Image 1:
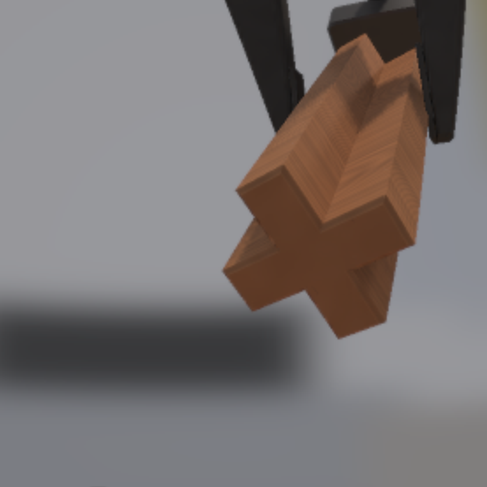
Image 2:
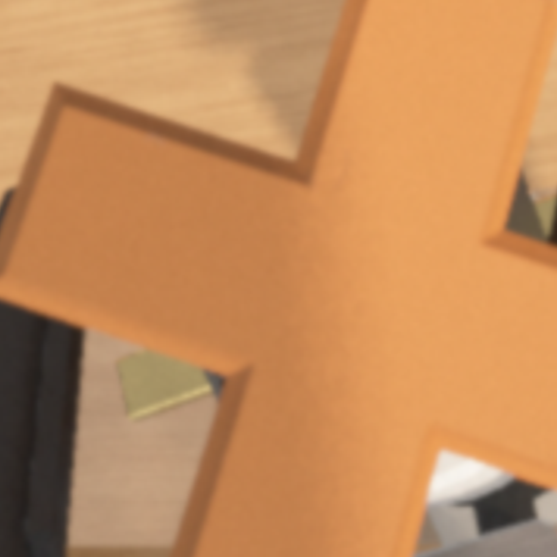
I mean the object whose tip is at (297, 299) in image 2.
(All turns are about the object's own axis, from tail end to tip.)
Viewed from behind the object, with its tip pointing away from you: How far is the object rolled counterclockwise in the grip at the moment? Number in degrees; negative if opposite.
-18
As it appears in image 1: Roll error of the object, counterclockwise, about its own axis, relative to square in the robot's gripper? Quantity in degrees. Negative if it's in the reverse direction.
18
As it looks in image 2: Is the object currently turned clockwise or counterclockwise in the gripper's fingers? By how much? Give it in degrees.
Clockwise, 18°
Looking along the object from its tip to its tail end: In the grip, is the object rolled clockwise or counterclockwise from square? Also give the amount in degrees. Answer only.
Counterclockwise, 18°
